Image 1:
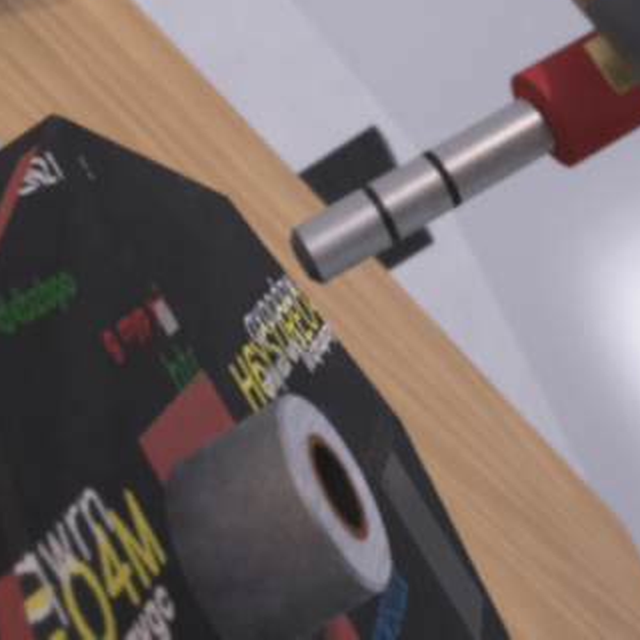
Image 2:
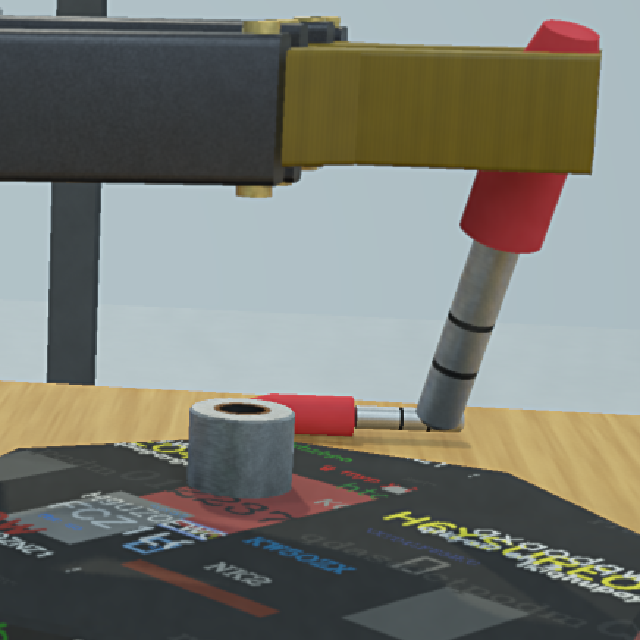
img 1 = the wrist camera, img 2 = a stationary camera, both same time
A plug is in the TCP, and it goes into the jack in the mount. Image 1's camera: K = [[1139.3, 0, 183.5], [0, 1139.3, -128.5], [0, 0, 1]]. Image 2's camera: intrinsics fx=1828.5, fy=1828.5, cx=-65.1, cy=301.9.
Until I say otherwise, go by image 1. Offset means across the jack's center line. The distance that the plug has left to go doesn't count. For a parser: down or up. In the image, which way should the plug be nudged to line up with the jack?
down
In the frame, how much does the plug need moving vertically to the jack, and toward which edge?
17.5 mm, toward the bottom edge
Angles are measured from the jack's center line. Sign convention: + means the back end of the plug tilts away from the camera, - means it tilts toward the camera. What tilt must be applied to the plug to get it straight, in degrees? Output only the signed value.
-19.9
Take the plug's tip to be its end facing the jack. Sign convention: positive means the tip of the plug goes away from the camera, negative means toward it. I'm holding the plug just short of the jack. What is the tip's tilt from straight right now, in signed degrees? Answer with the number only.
-19.9
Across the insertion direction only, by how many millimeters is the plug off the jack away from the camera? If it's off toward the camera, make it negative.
+21.6 mm
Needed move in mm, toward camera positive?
21.6 mm
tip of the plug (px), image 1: (300, 260)
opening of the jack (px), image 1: (337, 485)
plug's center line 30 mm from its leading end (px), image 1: (542, 120)
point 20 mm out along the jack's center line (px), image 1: (551, 357)
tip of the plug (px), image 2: (435, 422)
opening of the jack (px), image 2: (242, 409)
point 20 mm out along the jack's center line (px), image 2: (248, 275)
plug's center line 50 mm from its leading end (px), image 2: (548, 97)
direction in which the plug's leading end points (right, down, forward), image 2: [-0.16, 0.87, 0.46]
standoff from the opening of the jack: 0.9 mm
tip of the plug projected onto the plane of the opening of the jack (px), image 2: (435, 428)
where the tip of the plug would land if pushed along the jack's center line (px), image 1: (292, 265)
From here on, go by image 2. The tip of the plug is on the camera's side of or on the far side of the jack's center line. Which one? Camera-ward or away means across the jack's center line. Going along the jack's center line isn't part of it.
camera's side
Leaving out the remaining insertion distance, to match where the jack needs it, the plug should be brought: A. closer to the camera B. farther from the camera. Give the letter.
B
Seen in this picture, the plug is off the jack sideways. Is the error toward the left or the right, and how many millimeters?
Toward the right, 27.4 mm
